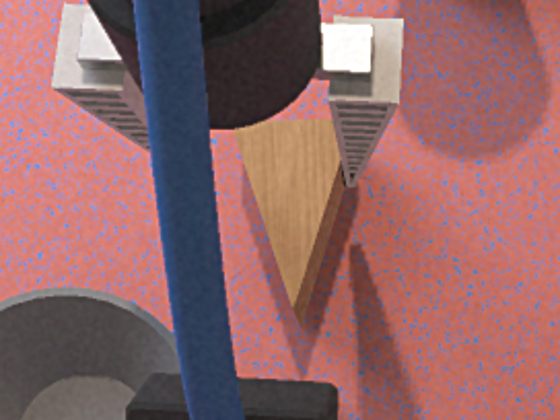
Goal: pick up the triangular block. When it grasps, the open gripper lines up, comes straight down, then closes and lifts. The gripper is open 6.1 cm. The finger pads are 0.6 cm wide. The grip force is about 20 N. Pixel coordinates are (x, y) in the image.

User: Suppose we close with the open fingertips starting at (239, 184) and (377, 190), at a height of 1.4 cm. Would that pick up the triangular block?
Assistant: Yes
